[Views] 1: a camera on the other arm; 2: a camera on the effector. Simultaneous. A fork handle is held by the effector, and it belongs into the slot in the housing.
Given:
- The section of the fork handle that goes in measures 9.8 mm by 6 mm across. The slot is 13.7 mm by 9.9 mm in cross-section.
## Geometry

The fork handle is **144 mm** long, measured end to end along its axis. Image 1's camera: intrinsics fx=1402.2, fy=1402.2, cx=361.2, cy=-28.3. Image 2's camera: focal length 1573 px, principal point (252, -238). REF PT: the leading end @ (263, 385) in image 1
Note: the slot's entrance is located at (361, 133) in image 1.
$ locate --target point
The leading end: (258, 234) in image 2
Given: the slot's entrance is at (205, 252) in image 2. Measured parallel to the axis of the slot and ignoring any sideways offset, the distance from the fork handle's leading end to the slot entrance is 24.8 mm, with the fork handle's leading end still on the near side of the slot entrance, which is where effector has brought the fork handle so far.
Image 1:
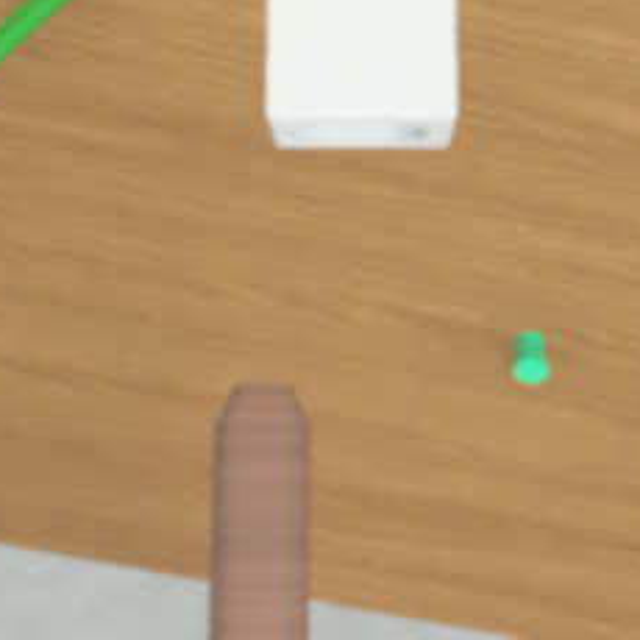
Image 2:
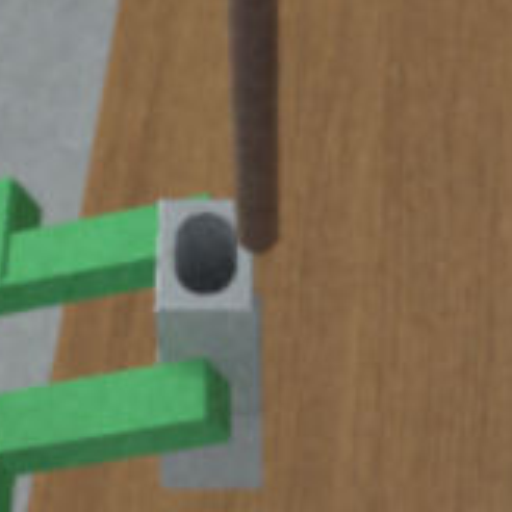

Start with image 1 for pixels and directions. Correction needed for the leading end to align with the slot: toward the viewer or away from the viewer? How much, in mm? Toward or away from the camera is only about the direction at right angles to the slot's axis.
8 mm toward

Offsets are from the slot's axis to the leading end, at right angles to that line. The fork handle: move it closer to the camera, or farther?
Closer

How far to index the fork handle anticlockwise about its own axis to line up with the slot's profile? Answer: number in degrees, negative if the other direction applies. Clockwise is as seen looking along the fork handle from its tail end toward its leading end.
0

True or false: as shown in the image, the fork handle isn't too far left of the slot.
False

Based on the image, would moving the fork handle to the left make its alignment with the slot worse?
Yes

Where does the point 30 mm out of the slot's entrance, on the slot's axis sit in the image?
(361, 438)

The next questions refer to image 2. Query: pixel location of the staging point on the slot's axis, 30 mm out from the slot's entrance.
(201, 149)

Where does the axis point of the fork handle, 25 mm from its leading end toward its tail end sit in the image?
(256, 137)

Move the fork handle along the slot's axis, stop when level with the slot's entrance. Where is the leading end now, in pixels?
(257, 316)

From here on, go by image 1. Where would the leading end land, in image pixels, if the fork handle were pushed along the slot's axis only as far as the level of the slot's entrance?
(268, 148)
